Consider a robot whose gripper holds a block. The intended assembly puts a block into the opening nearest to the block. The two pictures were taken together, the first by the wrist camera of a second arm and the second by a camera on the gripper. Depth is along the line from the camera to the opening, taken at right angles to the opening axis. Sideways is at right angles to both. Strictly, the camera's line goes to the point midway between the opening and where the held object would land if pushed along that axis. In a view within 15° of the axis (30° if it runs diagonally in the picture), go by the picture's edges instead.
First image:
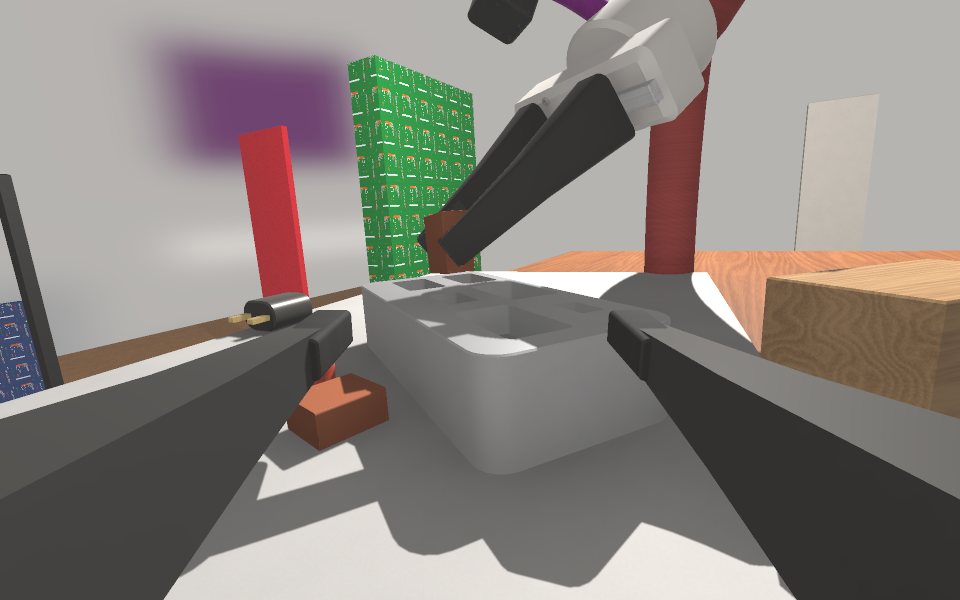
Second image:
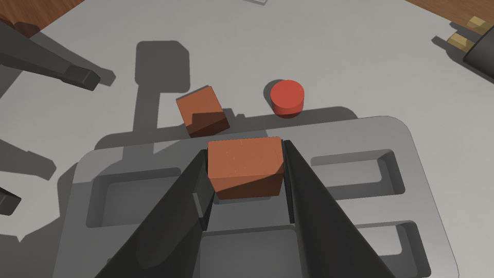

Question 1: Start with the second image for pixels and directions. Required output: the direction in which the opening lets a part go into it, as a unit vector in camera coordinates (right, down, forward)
[0.13, 0.43, 0.89]
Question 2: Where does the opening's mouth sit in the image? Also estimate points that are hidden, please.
(241, 186)
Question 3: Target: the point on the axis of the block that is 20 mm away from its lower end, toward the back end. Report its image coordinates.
(246, 166)
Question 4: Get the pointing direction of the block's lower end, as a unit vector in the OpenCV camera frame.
[0.04, 0.45, 0.89]
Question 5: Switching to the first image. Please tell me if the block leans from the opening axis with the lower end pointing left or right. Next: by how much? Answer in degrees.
3° right
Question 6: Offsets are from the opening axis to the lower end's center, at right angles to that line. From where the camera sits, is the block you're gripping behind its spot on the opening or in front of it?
Behind
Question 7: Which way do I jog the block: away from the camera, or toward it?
toward
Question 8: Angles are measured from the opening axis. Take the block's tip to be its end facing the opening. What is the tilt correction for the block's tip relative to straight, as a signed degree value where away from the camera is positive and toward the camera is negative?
+5°
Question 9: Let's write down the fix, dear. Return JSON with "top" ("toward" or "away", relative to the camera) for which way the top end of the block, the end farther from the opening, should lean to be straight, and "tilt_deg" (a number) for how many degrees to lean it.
{"top": "toward", "tilt_deg": 5}
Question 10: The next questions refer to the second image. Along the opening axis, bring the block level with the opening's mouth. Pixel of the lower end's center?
(251, 189)
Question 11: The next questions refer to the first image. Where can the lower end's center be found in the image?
(451, 272)
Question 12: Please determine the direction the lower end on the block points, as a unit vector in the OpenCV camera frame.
[0.10, 0.99, 0.12]
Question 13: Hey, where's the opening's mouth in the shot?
(452, 297)
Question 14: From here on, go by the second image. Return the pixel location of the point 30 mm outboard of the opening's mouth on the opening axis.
(230, 165)
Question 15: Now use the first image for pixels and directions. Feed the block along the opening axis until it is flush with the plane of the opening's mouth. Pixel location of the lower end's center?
(453, 295)
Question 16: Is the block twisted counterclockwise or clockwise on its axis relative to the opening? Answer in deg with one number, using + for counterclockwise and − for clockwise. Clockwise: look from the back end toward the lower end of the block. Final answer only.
0
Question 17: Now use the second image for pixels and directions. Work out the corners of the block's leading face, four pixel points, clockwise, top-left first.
(218, 169), (276, 165), (279, 195), (218, 200)
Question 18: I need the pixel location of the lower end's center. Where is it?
(248, 182)
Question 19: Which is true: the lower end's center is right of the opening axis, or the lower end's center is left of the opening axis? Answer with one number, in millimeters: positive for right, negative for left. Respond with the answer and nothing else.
3.9
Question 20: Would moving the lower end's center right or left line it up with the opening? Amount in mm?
3.9 mm left
